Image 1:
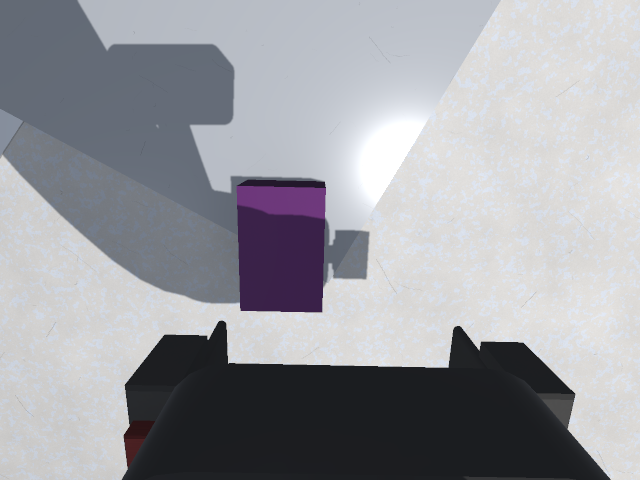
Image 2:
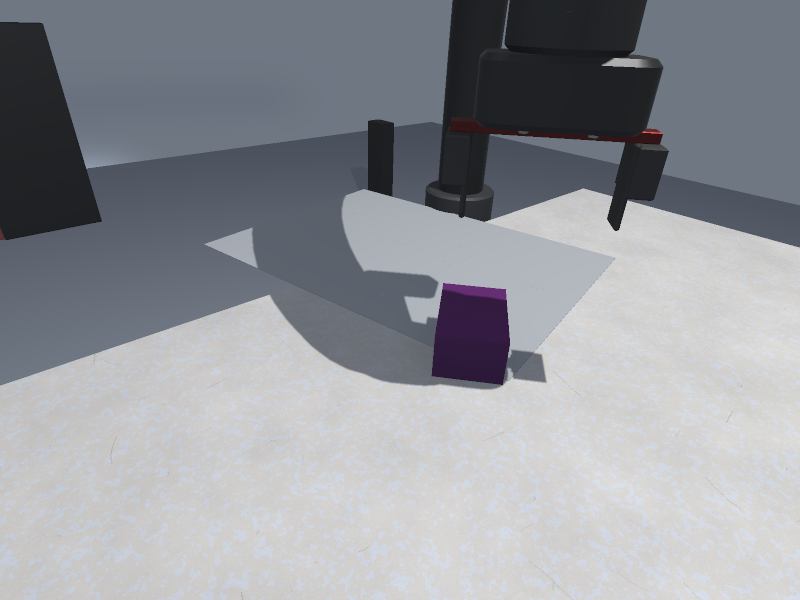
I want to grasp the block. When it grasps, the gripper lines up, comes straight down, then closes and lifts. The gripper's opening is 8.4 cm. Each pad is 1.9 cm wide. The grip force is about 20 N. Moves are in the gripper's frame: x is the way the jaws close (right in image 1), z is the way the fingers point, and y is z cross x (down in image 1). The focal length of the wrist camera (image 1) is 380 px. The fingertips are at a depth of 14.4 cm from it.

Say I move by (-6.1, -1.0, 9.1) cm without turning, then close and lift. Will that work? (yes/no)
no
